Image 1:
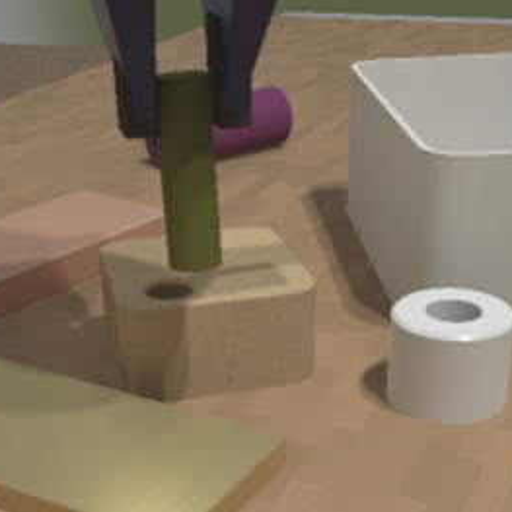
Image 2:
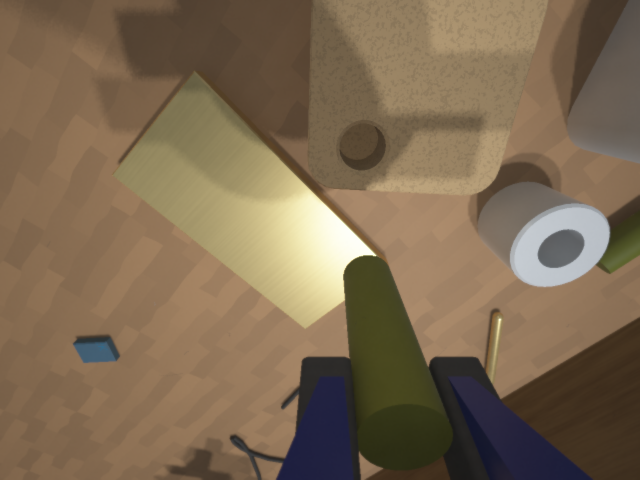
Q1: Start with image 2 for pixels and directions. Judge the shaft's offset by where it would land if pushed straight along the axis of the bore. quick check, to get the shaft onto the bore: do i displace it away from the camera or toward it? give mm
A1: toward the camera, 36 mm
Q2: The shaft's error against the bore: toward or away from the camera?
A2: Away
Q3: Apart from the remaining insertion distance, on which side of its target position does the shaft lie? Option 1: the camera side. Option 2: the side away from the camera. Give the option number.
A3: 2
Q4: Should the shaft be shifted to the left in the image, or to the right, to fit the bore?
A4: It should be shifted to the right.
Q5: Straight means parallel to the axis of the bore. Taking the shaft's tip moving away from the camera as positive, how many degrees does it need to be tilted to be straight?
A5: -4°
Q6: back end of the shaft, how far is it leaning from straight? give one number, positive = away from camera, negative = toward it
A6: -4°
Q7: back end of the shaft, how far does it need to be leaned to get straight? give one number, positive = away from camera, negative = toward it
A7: +4°
